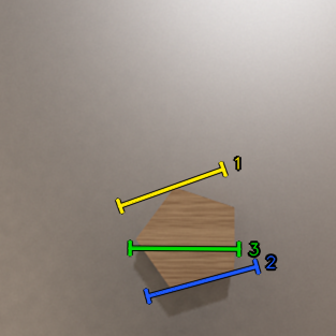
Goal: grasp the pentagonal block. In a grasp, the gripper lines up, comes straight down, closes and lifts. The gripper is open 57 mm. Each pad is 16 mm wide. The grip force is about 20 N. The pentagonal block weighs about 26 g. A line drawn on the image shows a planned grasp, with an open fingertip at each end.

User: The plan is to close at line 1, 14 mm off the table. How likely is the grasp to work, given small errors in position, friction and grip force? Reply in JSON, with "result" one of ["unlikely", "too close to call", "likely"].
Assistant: {"result": "unlikely"}
